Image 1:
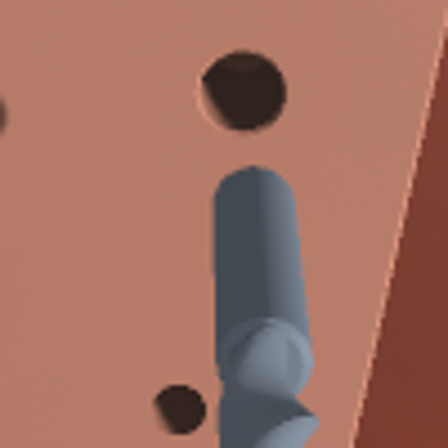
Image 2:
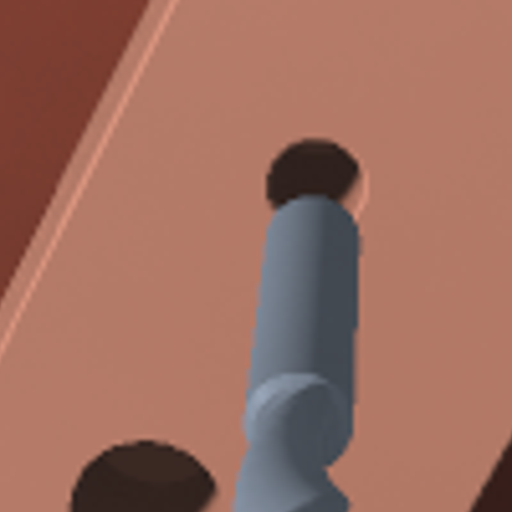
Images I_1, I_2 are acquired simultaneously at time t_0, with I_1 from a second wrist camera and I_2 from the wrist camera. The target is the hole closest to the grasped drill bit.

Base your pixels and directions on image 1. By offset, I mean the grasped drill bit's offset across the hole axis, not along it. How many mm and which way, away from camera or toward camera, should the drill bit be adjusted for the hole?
3.7 mm toward the camera.
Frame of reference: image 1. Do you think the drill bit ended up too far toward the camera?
No
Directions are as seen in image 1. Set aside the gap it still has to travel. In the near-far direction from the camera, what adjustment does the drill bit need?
Move it nearer the camera.
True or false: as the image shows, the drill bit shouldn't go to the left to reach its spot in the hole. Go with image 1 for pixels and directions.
False
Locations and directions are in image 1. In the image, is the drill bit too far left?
No
